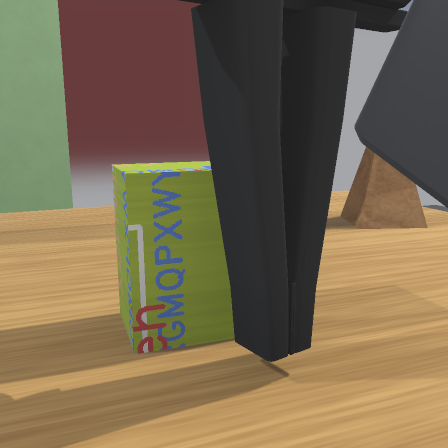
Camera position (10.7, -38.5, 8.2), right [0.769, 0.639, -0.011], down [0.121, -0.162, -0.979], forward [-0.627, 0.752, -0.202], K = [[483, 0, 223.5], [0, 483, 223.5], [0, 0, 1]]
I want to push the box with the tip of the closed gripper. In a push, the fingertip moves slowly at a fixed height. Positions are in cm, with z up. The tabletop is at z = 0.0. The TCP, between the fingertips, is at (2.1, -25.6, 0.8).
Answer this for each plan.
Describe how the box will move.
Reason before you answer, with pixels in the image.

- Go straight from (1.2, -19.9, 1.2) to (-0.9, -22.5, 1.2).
Center of mass: (196, 246)
Path: (328, 285) to (255, 291)
Looking along the push, its line passes 0.2 cm left of the center of mass.
That leaves almost no lever to turn it.
Answer: It slides along with almost no turn.
